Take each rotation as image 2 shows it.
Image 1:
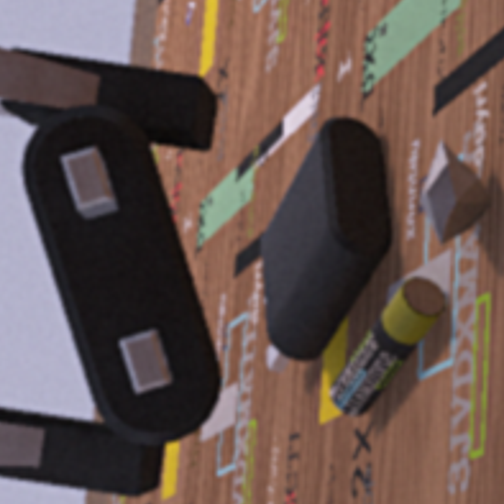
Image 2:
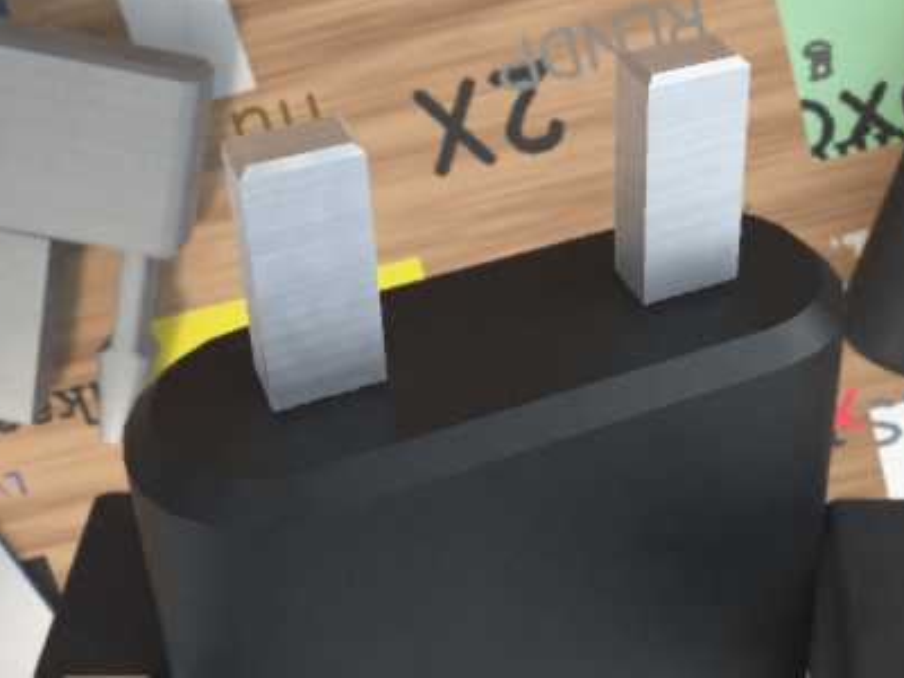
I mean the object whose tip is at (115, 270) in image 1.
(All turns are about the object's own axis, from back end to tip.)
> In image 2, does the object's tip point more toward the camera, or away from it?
Toward
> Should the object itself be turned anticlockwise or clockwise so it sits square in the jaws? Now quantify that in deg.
26° clockwise
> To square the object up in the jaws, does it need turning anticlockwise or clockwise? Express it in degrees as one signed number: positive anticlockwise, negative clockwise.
-26
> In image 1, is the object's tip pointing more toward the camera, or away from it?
Toward
